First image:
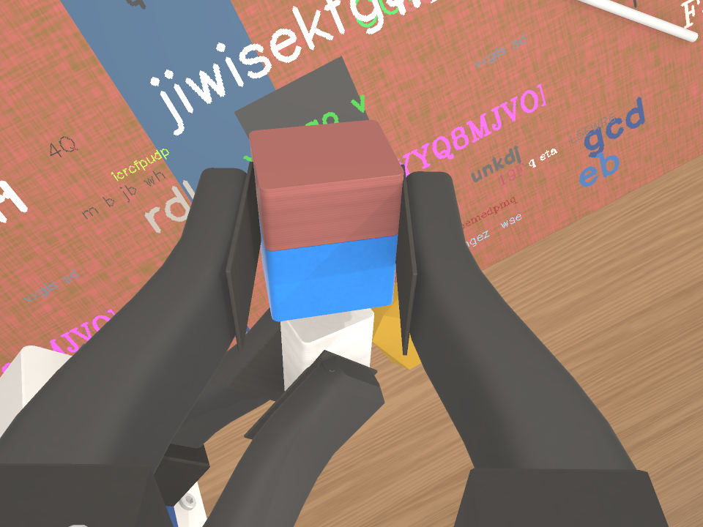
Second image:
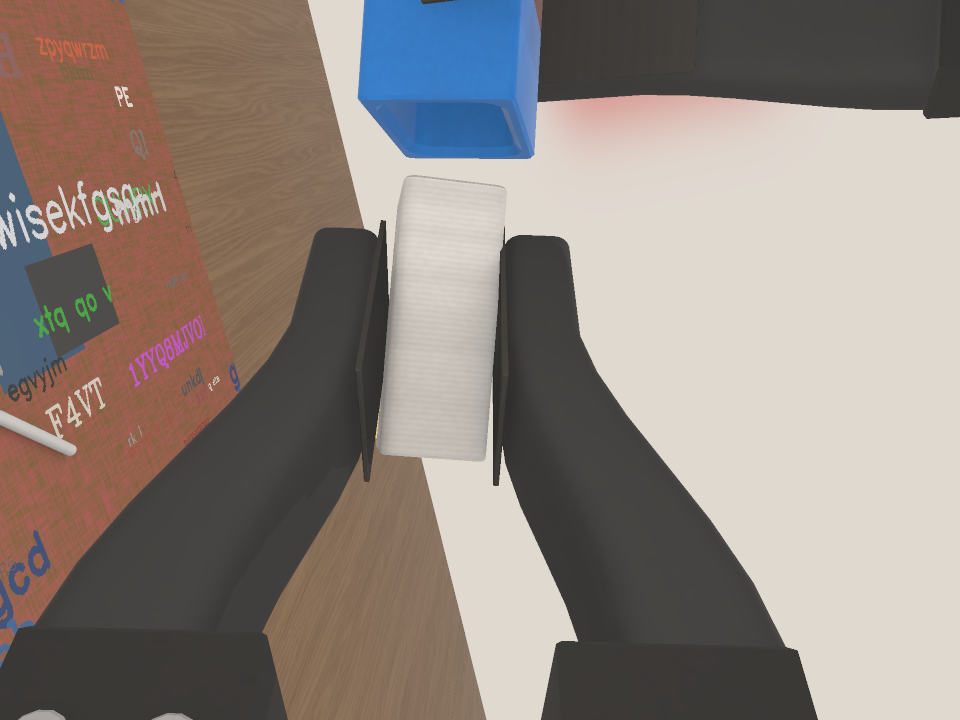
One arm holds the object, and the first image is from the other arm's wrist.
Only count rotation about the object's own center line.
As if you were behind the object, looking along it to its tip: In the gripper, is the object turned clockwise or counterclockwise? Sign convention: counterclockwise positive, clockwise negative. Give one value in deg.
-7

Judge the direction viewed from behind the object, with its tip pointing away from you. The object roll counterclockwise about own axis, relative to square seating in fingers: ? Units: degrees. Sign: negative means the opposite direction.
-7

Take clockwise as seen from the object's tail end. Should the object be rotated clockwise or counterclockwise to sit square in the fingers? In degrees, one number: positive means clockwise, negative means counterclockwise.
-7
